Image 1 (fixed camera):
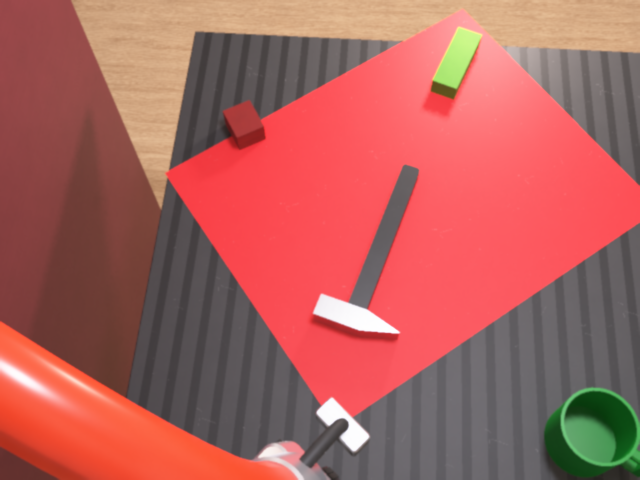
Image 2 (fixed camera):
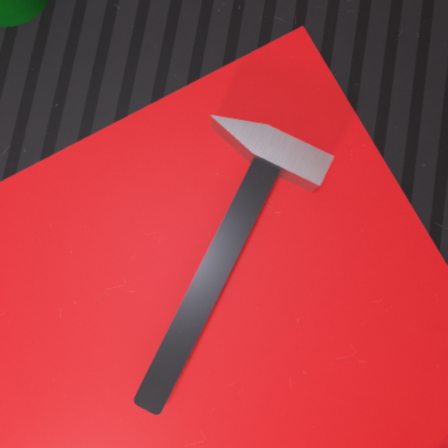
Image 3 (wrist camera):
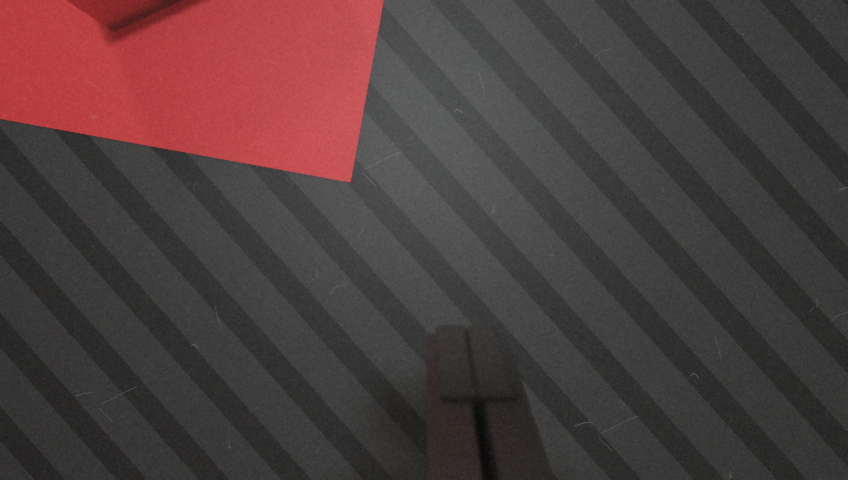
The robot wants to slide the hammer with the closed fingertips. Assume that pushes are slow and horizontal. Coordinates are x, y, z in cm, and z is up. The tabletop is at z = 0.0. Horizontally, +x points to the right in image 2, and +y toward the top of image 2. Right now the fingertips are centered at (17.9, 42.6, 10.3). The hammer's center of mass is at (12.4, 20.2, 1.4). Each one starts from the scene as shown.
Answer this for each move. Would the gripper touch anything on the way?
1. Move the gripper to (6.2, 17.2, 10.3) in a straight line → No.
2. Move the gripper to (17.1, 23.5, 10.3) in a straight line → No.
